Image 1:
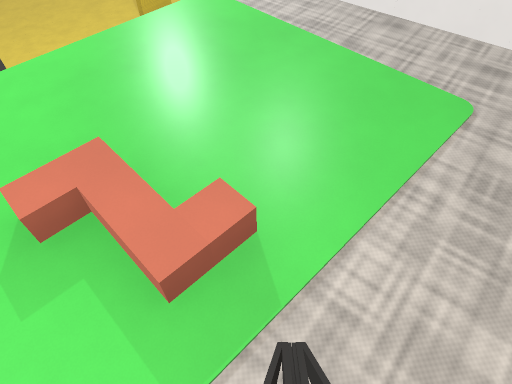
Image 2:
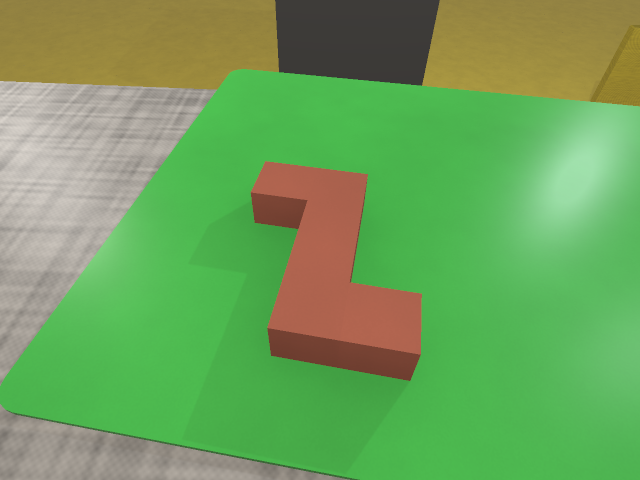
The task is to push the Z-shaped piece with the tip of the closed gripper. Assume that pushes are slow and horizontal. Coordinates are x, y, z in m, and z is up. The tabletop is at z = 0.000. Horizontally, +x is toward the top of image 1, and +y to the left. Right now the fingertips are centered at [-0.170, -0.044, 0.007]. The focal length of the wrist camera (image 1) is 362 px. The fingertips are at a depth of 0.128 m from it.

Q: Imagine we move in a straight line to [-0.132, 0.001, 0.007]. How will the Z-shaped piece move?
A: It slides along with almost no turn.

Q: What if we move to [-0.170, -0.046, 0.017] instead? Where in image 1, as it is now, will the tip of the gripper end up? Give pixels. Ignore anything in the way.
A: [299, 339]
